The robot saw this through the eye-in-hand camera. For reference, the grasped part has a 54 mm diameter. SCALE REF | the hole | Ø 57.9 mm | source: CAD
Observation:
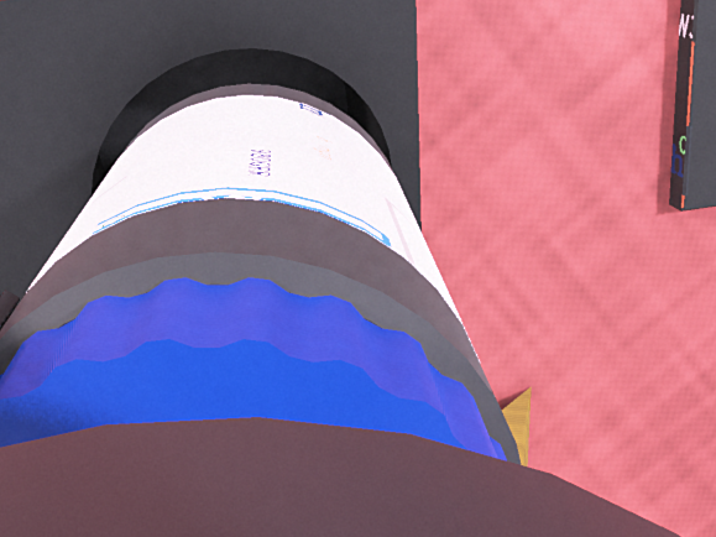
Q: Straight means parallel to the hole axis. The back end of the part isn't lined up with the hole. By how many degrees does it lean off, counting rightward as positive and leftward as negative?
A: -6°
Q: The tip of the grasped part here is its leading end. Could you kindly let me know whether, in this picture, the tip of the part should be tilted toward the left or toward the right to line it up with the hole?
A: The tip should be tilted toward the left.
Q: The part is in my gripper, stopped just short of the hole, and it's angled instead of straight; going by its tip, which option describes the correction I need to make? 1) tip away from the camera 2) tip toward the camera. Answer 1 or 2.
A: 2
